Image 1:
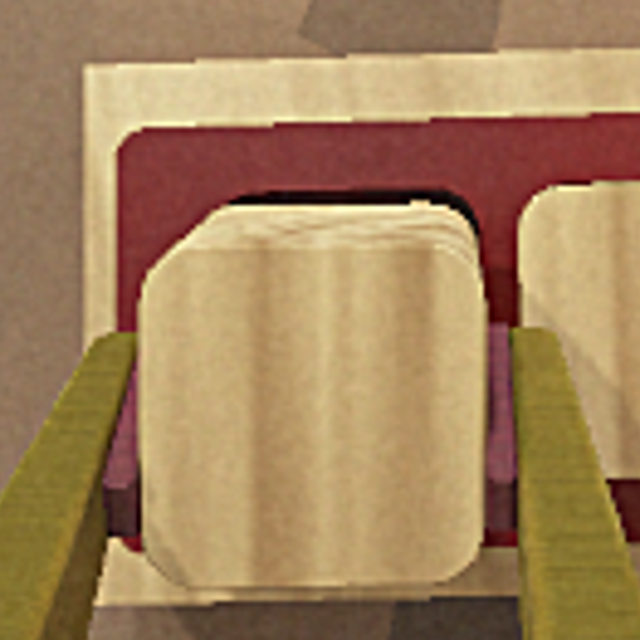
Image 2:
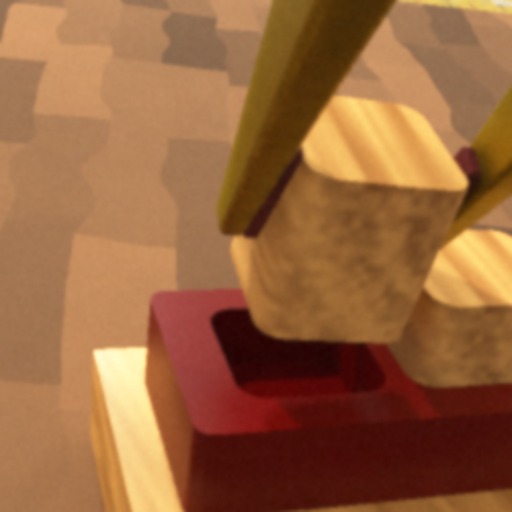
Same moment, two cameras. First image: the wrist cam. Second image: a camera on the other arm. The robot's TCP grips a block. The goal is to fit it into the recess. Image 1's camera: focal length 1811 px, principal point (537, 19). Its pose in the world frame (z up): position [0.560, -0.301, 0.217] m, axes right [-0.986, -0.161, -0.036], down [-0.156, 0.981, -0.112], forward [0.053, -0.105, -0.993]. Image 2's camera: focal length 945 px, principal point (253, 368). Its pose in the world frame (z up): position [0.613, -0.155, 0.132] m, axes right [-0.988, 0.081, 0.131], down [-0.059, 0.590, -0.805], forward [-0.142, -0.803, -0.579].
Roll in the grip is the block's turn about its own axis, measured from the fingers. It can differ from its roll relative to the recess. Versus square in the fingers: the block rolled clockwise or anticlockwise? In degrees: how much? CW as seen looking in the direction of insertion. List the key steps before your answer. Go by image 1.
Across its leading end, its midline runs from (192, 347) to (477, 344)
Square in the fingers, that would run from (192, 347) to (477, 344)
So it's rolled about 0°
Answer: 0°

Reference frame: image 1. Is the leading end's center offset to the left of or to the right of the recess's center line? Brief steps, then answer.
Leading end at (335, 345), recess at (345, 327)
Gap along the axis ≈ 12.2 mm
Pushed straight in, it lands at (354, 337)
Its miss has a component of 8.6 px to the right
Scale that way ≈ 10.33 px/mm
Offset = 8.6 / 10.33 = 0.8 mm
Answer: Right

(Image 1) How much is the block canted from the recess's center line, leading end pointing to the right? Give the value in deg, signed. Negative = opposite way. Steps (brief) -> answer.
Leading end at (335, 345)
20 mm back along its center line: (320, 392)
If it were straight, that would be at (298, 362)
The difference has a component of 22.2 px to the right
At about 12.65 px/mm, that's 22.2 / 12.65 = 1.8 mm
Its back end leans asin(1.8 / 20) = 5° that way, so its leading end points to the left
Answer: -5

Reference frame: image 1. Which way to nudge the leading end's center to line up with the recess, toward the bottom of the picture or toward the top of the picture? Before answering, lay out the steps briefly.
Leading end at (335, 345), recess at (345, 327)
Gap along the axis ≈ 12.2 mm
Pushed straight in, it lands at (354, 337)
Its miss has a component of 9.6 px toward the bottom of the picture
Scale that way ≈ 10.51 px/mm
Offset = 9.6 / 10.51 = 0.9 mm
Answer: Up

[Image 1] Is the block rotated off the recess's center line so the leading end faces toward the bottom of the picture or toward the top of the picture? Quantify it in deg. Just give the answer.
7° up

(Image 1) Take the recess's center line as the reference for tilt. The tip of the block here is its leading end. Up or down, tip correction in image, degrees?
Down 7°

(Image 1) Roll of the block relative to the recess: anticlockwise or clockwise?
Clockwise
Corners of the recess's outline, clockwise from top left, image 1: (207, 193), (479, 185), (487, 465), (210, 472)
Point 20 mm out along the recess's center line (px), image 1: (312, 341)
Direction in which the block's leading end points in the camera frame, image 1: [-0.05, 0.00, 1.00]
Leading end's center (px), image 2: (314, 290)
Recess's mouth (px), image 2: (296, 348)
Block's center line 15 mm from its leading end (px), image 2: (341, 215)
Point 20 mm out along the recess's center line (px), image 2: (315, 246)
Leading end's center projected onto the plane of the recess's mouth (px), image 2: (302, 351)

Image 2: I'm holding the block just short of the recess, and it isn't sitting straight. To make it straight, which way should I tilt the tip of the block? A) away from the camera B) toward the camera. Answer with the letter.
B

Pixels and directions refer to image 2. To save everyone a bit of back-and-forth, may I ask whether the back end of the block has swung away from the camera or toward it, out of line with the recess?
Toward

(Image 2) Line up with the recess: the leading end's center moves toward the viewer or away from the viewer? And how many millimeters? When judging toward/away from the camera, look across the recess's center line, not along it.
0.5 mm away

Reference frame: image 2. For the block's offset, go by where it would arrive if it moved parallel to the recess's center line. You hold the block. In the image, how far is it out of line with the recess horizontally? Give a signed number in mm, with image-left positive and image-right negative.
-1.1 mm

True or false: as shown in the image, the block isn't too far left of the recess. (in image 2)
True
